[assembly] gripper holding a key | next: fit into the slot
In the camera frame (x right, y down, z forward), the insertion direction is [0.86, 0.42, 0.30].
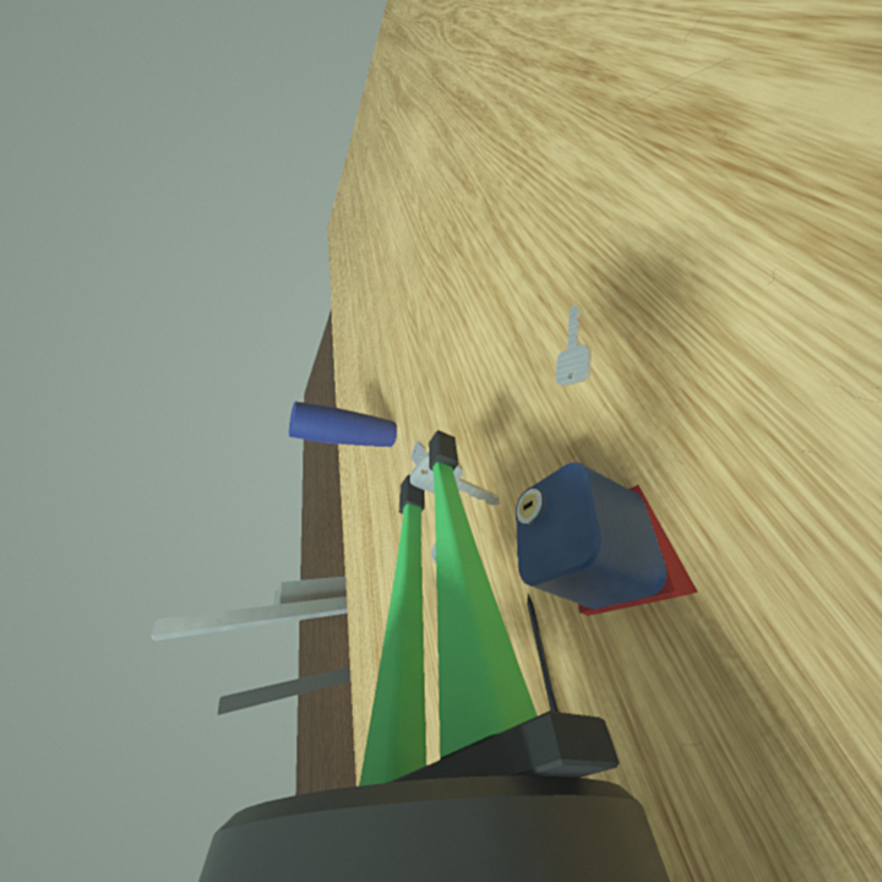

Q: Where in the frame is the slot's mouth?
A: (528, 505)

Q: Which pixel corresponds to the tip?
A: (498, 502)

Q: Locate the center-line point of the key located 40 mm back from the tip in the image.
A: (432, 472)

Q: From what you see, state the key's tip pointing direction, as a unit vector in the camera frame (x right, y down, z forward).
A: [0.86, 0.42, 0.30]

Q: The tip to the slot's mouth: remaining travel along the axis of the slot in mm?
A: 3.9 mm

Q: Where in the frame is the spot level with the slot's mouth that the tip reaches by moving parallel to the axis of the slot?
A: (504, 504)

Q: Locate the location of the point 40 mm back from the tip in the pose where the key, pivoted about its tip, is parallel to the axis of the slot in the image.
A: (432, 472)

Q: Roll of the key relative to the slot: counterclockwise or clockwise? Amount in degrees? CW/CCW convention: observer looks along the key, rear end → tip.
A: Hard to tell from this view: somewhere between 1° clockwise and 34° counterclockwise. I'd look again from closer, or from another side.

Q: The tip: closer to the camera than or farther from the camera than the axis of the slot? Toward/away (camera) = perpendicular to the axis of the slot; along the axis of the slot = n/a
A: Farther

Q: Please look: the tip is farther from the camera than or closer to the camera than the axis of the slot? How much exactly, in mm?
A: Farther, 19.3 mm
